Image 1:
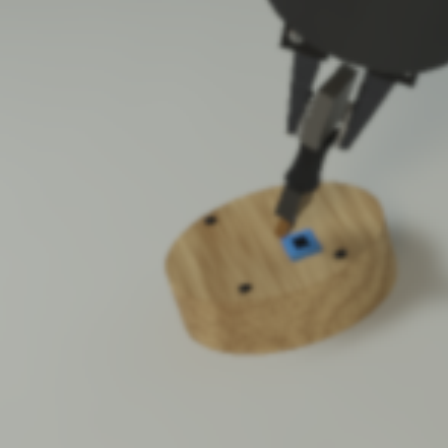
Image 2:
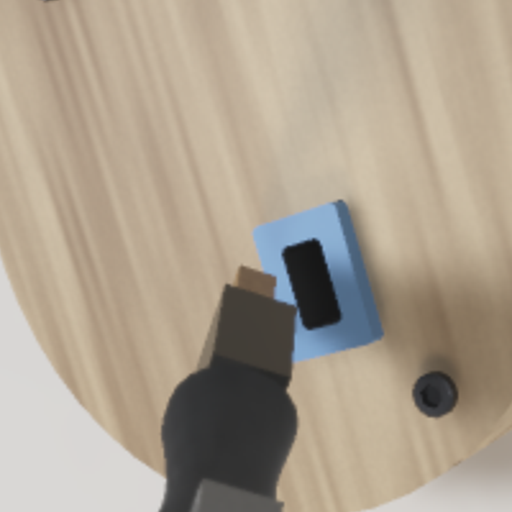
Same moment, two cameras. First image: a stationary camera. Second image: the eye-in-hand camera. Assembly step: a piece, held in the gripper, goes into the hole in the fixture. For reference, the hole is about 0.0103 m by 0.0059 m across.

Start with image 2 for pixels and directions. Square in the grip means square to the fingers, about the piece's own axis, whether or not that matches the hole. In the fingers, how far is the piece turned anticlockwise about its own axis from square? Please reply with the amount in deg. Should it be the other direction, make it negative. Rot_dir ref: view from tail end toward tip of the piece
-21
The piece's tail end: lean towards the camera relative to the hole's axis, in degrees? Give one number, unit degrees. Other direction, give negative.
24
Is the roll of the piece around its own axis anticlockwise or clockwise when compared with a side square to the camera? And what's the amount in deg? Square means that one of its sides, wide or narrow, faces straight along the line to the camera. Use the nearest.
10 degrees clockwise
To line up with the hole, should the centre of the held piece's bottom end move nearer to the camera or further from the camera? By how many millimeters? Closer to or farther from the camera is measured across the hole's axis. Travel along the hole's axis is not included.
4.9 mm nearer
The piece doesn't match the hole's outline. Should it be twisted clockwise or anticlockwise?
anticlockwise
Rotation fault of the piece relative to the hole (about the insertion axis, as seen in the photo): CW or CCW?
CW
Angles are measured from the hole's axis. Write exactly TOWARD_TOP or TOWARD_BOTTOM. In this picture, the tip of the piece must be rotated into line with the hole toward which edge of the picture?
TOWARD_BOTTOM
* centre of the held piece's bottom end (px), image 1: [283, 231]
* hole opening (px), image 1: [300, 242]
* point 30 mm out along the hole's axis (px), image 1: [280, 173]
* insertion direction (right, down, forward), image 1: [0.21, 0.79, 0.57]
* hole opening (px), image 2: [311, 285]
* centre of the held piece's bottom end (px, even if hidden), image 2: [247, 302]
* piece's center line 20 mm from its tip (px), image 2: [234, 388]
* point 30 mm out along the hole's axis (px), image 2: [152, 339]
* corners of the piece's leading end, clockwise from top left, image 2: [240, 264], [276, 276], [253, 338], [218, 327]
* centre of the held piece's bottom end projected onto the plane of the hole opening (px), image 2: [278, 291]
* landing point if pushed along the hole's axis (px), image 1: [288, 246]
